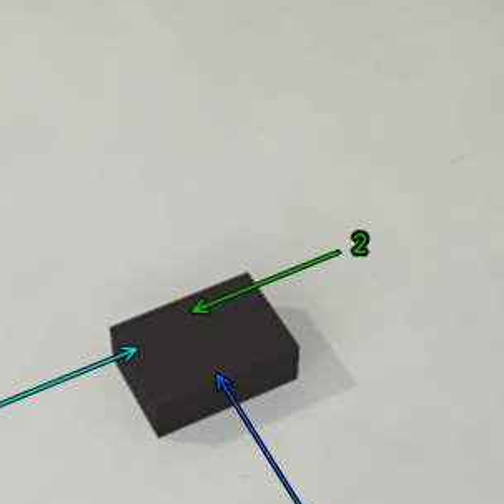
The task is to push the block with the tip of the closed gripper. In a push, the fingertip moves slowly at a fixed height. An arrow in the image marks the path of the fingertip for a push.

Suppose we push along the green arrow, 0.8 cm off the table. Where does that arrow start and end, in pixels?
From (338, 252) to (193, 310)

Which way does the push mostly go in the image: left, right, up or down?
left

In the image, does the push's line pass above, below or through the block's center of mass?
Above it

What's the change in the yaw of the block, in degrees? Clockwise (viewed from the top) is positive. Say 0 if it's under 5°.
-46
